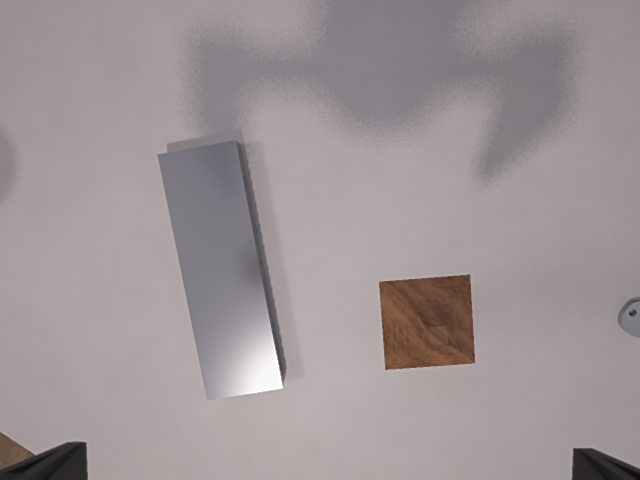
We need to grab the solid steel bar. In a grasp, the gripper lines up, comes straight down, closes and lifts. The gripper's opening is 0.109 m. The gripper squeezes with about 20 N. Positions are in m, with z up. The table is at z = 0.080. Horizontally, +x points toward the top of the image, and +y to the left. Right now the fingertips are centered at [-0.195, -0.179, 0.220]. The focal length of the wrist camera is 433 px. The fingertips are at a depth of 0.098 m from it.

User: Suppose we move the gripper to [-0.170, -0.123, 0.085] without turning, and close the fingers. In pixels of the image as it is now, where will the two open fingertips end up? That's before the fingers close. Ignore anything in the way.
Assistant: [123, 269] and [325, 270]

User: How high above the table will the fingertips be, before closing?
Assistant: 0.005 m

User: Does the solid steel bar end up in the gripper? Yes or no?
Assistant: Yes

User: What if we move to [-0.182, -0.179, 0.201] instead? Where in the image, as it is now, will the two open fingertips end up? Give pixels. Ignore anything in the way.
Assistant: [125, 375] and [532, 379]

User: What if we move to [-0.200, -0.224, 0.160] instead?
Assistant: [300, 381] and [602, 383]
